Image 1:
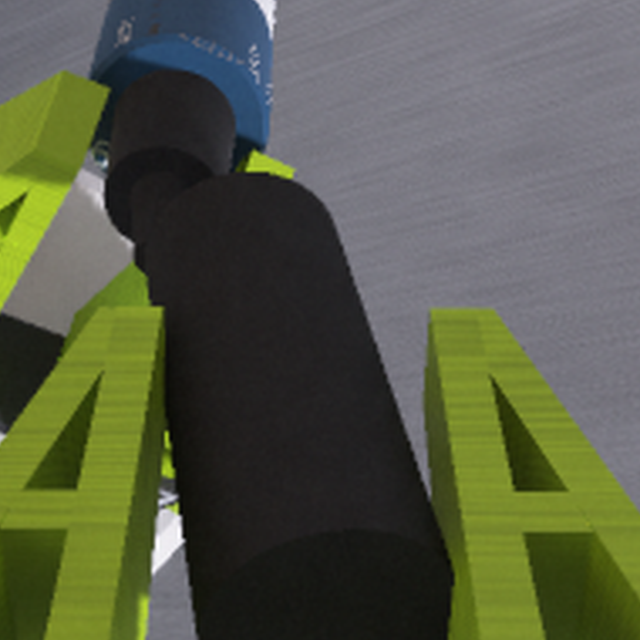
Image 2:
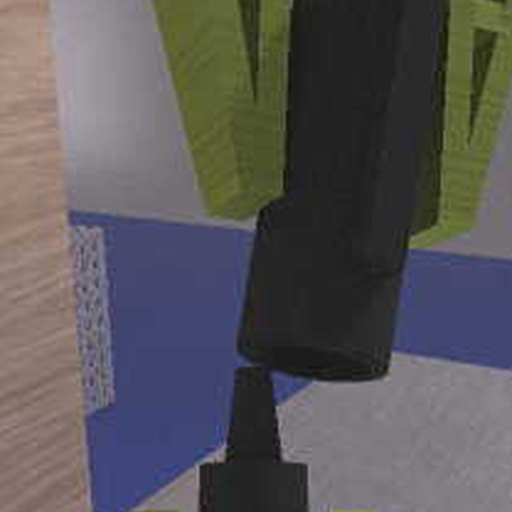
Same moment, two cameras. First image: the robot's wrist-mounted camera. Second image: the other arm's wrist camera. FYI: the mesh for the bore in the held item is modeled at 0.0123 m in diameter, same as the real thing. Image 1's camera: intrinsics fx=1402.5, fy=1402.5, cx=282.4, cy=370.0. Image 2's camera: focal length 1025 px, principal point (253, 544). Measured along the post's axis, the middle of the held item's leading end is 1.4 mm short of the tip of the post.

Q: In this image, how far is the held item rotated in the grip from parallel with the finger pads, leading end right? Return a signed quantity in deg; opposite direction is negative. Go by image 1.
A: -9
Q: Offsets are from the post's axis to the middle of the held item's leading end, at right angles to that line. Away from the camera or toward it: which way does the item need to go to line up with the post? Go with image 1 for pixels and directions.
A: away
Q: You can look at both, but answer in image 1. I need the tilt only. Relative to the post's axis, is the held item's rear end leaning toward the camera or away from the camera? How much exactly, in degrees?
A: 0°
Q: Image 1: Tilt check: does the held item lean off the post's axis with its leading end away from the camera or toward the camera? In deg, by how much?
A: 0°
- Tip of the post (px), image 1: (154, 258)
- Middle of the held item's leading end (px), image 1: (241, 254)
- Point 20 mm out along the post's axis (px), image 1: (131, 410)
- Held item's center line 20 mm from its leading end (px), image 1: (279, 411)
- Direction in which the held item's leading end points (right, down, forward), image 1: [-0.16, -0.61, 0.77]
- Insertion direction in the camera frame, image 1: [0.01, -0.60, 0.80]
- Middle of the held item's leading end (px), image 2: (311, 363)
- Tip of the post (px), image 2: (253, 369)
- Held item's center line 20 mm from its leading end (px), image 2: (341, 176)
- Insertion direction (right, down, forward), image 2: [0.00, 1.00, -0.01]
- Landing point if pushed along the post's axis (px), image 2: (311, 377)
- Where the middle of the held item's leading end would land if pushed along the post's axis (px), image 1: (242, 245)
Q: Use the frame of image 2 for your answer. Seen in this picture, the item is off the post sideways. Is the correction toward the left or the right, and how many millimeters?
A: Toward the left, 6 mm
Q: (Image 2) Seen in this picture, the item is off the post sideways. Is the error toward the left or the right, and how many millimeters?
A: Toward the right, 6 mm
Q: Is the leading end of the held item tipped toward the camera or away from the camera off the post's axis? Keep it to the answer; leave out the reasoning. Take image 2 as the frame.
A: Toward
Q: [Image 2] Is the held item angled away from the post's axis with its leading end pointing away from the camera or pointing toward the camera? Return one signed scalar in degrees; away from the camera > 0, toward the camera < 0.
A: -3
